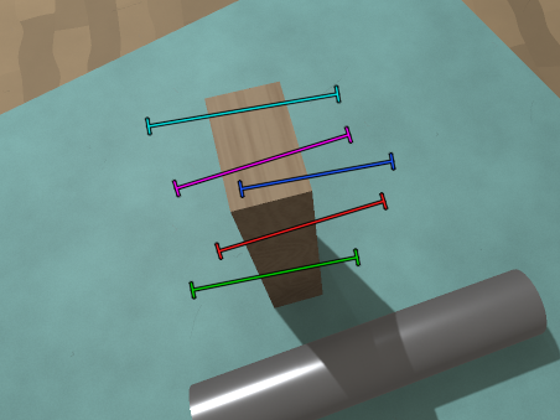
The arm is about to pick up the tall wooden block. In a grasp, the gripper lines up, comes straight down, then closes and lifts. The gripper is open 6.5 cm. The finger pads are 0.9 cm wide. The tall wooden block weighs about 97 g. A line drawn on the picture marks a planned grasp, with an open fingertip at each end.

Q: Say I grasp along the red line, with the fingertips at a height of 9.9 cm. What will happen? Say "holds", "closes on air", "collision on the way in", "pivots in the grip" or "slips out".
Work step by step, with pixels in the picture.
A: Open fingertips: (218, 251) and (383, 201)
Way in: clear.
The fingers overlap it by 2.9 cm from their tips.
Width at the pads: 2.8 cm
Once gripped, the pads press on it head-on.
Weight: about 97 g
Center of mass: (276, 217), 2.2 cm horizontally from the middle of where it's gripped
The pads can hold that.
Answer: holds
